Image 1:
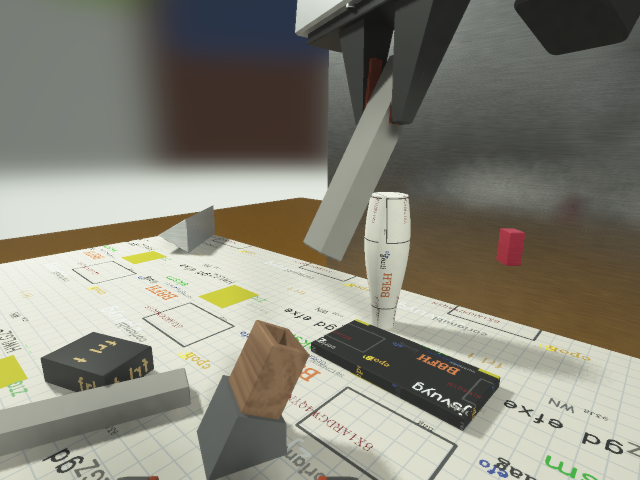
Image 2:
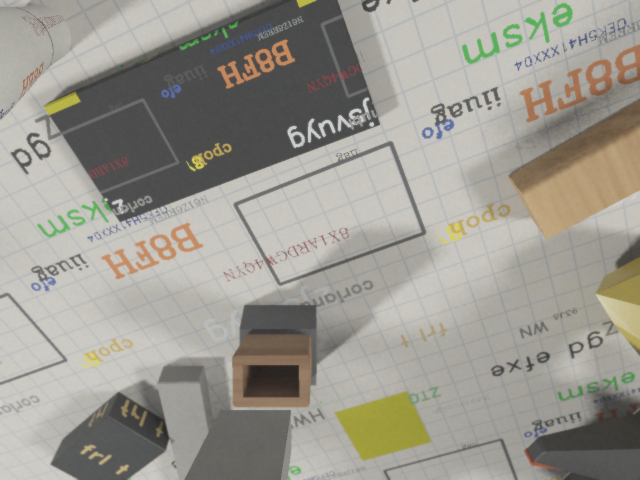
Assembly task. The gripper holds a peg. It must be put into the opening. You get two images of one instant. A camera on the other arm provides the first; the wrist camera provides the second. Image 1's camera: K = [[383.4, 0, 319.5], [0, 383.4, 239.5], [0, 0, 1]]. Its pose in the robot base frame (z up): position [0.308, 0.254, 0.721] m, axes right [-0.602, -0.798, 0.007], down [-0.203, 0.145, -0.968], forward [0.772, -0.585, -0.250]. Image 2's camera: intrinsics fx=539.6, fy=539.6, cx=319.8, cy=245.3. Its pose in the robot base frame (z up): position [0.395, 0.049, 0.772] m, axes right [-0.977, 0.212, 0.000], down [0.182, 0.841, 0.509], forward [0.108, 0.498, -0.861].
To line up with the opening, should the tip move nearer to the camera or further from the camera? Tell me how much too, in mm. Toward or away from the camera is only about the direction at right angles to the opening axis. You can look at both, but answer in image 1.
nearer, 0.2 mm

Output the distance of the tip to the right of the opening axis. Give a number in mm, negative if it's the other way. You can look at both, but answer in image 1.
-0.2
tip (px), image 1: x=320, y=252
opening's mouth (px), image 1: x=281, y=336
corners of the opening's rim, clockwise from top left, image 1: x=264, y=324, x=285, y=330, x=300, y=349, x=277, y=343
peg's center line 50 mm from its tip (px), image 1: x=369, y=147
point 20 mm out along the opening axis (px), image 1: x=301, y=295
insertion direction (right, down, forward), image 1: [-0.42, 0.91, 0.03]
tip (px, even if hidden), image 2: x=255, y=429
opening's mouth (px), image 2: x=270, y=381
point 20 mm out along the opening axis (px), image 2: x=264, y=401
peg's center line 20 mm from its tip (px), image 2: x=245, y=464
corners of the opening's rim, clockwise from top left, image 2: x=242, y=364, x=299, y=364, x=299, y=397, x=242, y=397
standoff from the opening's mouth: 40.9 mm
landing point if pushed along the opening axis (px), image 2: x=270, y=381
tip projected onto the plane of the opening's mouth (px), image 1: x=281, y=336

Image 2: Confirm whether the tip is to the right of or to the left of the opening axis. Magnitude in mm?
left, 0.2 mm

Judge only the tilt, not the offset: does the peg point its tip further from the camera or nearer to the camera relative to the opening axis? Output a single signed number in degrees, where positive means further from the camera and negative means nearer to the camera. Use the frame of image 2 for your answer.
0.0
